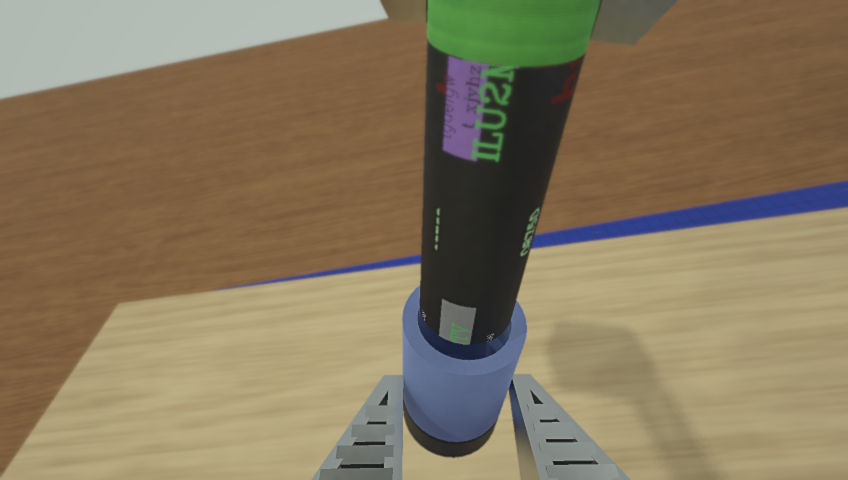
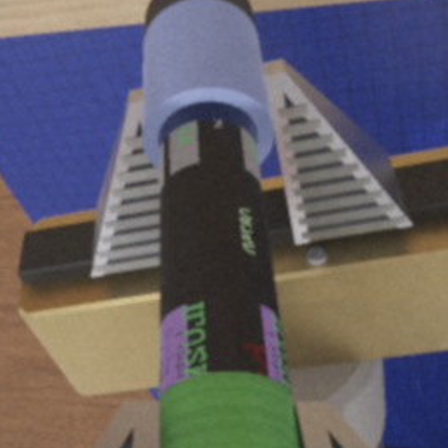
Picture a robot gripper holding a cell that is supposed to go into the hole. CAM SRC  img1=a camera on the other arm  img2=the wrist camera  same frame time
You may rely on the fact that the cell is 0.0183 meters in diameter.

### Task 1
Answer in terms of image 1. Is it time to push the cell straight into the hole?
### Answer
Yes. It's lined up and straight, so guide it straight in.
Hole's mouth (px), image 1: (464, 318)
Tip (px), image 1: (465, 306)
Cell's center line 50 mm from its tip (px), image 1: (506, 32)
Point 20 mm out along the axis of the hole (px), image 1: (475, 247)
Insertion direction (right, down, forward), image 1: [-0.03, 0.74, 0.67]
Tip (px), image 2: (208, 154)
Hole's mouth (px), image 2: (207, 139)
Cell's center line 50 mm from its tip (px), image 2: (225, 409)
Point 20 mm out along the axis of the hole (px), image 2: (214, 218)
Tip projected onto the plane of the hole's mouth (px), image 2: (207, 139)
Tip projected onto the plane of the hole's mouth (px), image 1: (463, 318)

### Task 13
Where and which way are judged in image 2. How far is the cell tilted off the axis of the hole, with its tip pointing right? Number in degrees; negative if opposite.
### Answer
0.4
